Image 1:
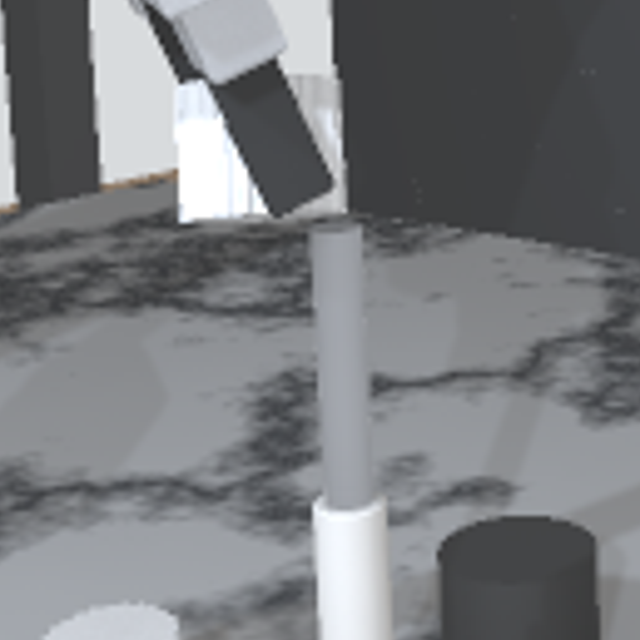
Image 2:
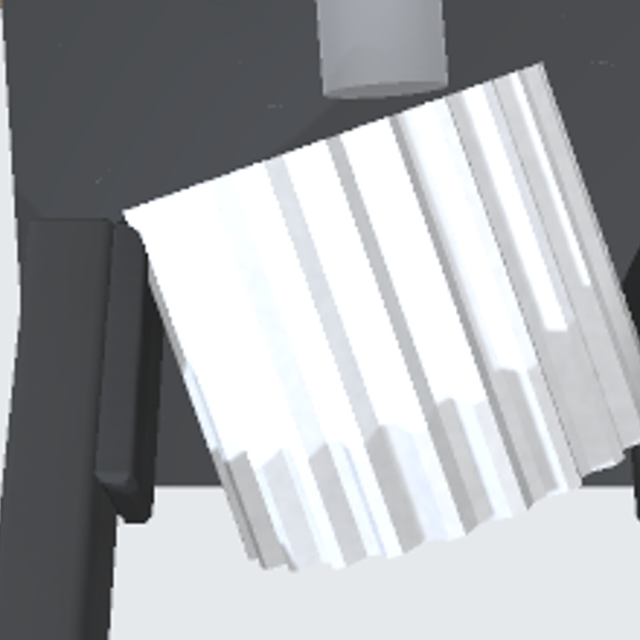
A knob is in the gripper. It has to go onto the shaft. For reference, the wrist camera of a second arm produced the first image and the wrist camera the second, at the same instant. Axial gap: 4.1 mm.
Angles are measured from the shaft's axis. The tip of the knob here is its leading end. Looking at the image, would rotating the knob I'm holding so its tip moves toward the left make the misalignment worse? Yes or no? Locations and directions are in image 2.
Yes
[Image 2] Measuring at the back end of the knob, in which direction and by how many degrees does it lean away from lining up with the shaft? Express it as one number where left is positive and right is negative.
-15°
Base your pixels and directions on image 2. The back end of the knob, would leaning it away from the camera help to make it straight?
No
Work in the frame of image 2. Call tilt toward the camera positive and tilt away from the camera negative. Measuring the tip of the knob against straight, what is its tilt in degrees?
+5°
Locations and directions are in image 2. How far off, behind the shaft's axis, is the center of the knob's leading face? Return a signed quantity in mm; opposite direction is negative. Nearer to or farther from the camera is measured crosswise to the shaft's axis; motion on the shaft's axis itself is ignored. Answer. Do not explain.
-13.4
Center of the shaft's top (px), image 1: [335, 227]
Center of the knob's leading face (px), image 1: [264, 217]
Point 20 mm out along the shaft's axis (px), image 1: [329, 113]
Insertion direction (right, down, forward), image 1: [0.03, 0.99, 0.15]
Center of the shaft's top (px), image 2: [385, 90]
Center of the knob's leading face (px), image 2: [332, 137]
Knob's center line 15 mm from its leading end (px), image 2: [413, 364]
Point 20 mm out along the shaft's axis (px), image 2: [408, 372]
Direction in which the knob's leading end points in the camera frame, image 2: [-0.34, -0.94, -0.03]
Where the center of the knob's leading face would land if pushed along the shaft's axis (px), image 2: [327, 71]
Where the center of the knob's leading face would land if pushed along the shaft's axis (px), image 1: [265, 241]
